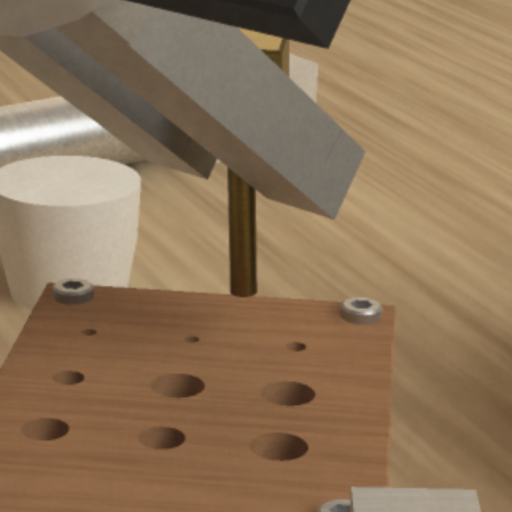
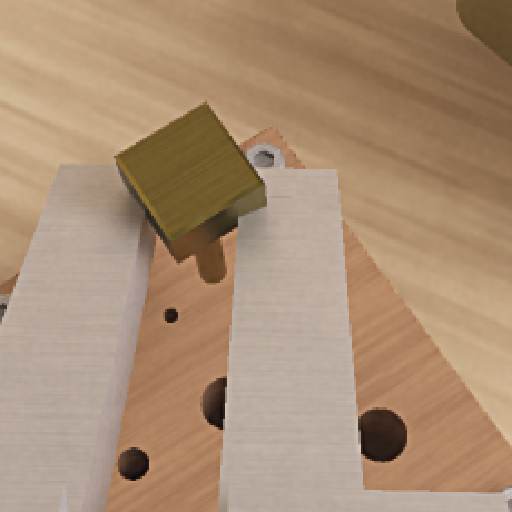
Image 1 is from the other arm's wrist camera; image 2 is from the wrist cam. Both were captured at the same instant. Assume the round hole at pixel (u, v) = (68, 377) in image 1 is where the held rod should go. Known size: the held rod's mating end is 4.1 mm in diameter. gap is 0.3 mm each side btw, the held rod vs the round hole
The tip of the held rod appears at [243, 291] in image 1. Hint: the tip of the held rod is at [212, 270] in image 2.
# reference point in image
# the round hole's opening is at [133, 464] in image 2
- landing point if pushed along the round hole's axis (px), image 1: [242, 343]
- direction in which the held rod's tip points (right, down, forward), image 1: [0.02, 0.86, 0.51]
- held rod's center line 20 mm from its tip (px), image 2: [201, 222]
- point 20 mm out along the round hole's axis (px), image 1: [64, 248]
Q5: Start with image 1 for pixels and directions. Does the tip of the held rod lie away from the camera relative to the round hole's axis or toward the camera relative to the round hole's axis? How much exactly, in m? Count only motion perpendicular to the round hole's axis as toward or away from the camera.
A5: 0.0122 m away
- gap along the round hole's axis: 0.0086 m
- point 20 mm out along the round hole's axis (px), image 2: [117, 434]
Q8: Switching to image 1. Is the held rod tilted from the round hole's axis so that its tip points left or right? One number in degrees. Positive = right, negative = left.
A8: +3
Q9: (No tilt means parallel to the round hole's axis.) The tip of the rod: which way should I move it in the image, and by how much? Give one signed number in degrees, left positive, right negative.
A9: 3°
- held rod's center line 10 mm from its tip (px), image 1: [242, 228]
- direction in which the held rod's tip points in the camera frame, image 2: [0.03, 0.39, 0.92]
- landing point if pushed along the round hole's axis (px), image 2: [214, 289]
